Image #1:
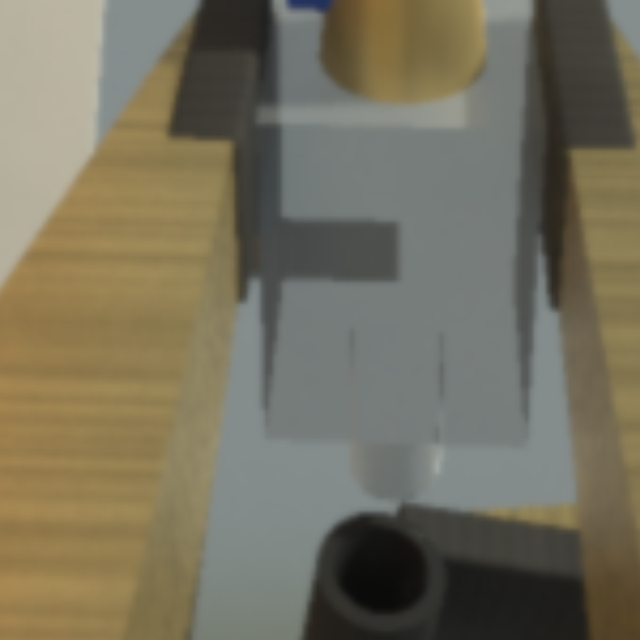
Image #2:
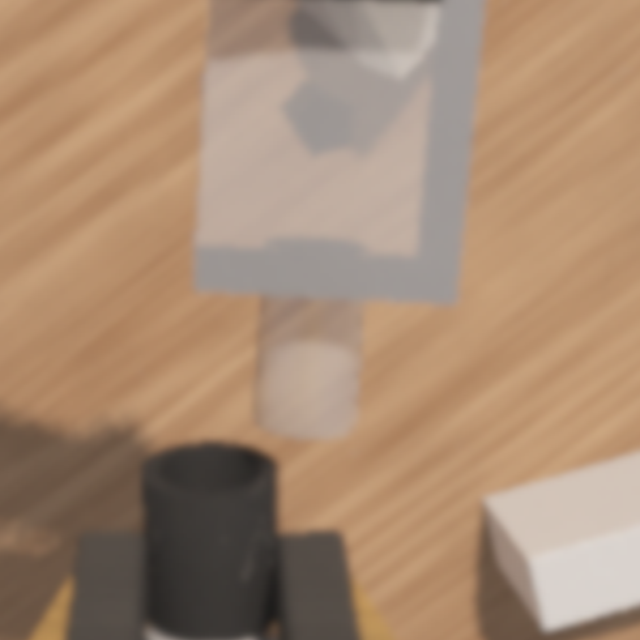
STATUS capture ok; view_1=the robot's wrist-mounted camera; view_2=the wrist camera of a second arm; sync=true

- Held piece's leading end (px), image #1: (394, 465)
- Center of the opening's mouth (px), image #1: (381, 569)
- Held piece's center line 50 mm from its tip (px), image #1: (401, 130)
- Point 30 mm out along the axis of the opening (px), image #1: (420, 393)
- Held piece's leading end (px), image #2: (303, 425)
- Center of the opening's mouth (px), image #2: (210, 468)
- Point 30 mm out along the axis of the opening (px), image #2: (207, 211)
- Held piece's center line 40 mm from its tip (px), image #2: (329, 59)
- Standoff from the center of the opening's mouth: 5 mm
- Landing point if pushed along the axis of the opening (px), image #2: (302, 470)
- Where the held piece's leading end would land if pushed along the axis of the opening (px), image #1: (388, 495)
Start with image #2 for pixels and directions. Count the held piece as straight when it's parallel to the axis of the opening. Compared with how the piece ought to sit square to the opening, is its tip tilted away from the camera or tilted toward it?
Toward it
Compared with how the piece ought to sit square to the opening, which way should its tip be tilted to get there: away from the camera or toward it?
Away from the camera
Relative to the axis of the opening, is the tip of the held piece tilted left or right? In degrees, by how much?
Left, 4 deg
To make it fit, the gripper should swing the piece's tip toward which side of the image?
Right
